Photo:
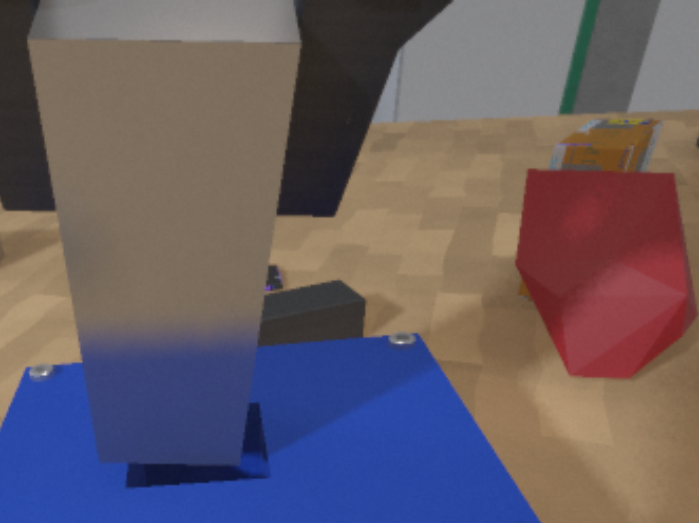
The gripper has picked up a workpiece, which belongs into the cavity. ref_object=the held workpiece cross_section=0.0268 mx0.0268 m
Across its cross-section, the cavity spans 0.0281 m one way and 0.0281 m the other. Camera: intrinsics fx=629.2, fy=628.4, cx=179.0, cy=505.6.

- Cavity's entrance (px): (196, 442)
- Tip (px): (171, 410)
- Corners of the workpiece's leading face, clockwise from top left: (110, 362), (235, 364), (239, 465), (99, 462)
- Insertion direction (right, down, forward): [0.10, 0.76, 0.64]
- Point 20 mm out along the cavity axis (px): (187, 354)
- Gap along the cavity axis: 8 mm
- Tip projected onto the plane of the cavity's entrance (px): (175, 442)
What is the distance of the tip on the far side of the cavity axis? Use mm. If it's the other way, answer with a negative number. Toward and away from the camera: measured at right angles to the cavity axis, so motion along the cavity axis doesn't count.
1
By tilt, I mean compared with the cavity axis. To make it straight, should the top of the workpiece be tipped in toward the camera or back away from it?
It should be tipped 17.9 degrees back away from the camera.
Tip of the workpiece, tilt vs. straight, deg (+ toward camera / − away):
-17.9°
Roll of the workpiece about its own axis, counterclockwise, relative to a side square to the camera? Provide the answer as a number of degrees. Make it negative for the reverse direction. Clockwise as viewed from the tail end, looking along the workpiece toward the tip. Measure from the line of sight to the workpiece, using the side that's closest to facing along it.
-2.0
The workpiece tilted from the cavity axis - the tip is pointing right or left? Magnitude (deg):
Left, 4.9°
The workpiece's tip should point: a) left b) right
b
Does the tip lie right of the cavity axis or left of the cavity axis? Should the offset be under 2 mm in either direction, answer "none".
Left
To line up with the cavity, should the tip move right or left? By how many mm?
Right, 4 mm
